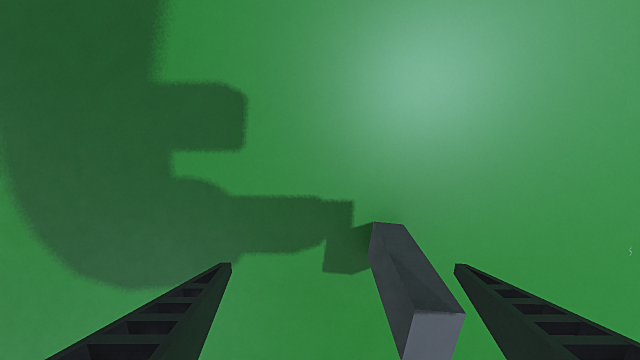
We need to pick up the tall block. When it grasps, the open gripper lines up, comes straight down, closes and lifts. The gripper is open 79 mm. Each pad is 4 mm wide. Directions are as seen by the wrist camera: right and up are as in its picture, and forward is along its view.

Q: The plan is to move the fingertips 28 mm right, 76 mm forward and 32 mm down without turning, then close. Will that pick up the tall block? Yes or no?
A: Yes

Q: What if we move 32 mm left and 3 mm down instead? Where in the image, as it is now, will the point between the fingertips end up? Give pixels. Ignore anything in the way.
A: [252, 275]

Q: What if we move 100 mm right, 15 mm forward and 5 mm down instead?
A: [582, 268]

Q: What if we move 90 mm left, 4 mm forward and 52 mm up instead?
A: [98, 123]

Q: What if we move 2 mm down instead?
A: [343, 272]

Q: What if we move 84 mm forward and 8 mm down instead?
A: [332, 238]

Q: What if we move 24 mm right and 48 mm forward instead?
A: [381, 238]

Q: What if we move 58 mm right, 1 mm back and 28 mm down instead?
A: [510, 348]

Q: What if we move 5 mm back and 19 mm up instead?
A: [344, 215]
